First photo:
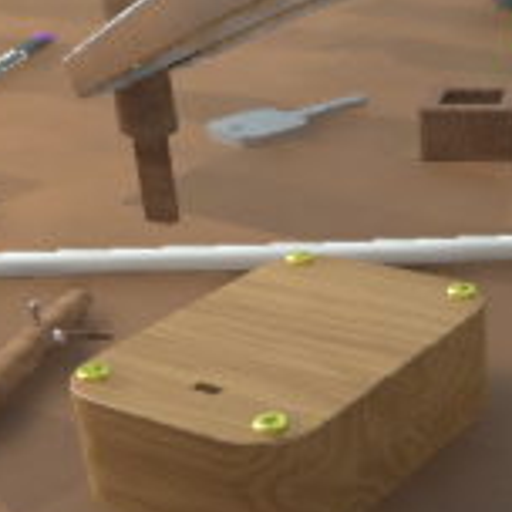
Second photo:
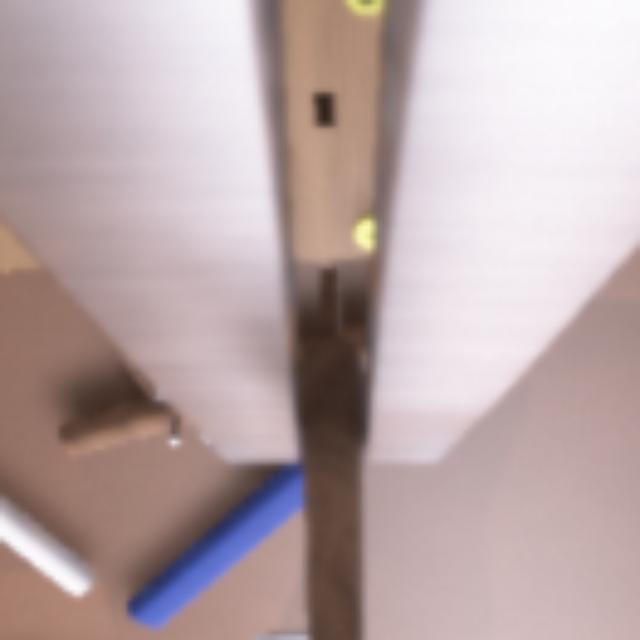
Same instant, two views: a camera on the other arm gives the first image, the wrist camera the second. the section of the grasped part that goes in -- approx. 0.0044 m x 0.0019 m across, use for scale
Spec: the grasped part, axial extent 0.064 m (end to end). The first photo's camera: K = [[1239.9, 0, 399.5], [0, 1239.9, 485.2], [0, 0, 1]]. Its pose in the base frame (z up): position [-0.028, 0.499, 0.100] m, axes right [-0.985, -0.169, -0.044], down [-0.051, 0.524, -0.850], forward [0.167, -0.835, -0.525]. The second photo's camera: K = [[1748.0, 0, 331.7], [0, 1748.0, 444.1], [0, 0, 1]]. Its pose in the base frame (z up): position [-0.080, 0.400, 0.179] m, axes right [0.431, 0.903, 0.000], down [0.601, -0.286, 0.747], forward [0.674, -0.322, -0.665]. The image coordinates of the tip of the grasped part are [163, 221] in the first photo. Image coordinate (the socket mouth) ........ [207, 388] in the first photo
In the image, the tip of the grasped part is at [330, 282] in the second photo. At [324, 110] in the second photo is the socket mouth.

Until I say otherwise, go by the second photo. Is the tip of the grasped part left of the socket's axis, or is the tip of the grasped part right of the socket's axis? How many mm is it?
1 mm right
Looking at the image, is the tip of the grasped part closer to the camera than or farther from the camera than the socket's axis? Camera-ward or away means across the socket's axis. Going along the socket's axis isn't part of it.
Farther
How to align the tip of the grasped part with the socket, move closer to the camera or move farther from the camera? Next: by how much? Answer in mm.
3 mm closer
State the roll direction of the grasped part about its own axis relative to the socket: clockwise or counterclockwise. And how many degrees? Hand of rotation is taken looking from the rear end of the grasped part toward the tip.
Hard to tell from this view: probably between 17.0° clockwise and 16.0° counterclockwise. I'd look again from closer, or from another side.
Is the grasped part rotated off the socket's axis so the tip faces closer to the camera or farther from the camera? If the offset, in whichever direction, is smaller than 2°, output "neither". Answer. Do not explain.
neither
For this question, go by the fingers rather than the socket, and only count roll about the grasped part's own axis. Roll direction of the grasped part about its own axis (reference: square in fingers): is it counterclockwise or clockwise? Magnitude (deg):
Hard to tell from this view: probably between 7.0° clockwise and 26.0° counterclockwise. A closer look or another angle would help.
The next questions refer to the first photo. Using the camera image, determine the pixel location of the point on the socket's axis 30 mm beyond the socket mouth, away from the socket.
[178, 186]
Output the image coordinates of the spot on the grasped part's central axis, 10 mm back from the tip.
[151, 148]
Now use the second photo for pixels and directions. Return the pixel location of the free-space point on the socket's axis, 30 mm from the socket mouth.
[323, 293]
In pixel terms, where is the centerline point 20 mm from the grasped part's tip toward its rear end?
[332, 422]
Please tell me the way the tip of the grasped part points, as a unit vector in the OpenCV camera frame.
[-0.01, -0.74, 0.67]
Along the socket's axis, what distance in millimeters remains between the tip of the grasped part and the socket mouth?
25 mm
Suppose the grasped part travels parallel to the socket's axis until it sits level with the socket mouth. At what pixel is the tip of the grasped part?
[330, 133]
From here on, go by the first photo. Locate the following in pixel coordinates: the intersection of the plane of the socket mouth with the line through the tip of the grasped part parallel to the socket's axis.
[187, 385]
